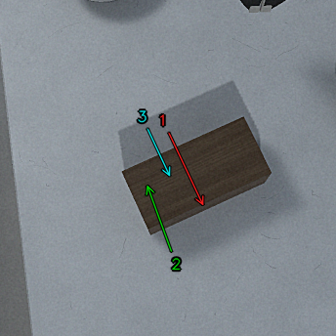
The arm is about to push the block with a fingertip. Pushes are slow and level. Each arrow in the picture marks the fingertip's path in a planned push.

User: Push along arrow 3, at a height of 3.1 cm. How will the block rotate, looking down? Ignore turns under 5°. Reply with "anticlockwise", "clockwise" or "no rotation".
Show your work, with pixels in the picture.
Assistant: The push goes from [147, 128] to [169, 175].
In the picture, it goes mostly down.
The center of mass is at [195, 177].
The push's line passes left of the center of mass.
Pushing down, left of the center of mass, turns it counterclockwise.
Answer: anticlockwise
